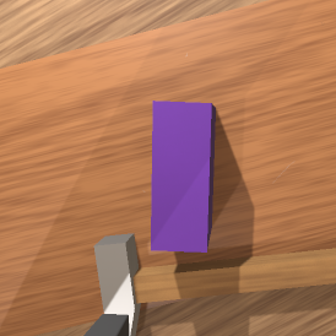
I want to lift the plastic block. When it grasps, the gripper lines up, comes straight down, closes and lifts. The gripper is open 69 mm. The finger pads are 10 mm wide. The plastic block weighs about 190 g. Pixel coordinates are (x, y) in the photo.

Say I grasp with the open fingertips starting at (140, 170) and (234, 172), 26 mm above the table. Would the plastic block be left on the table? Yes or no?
No
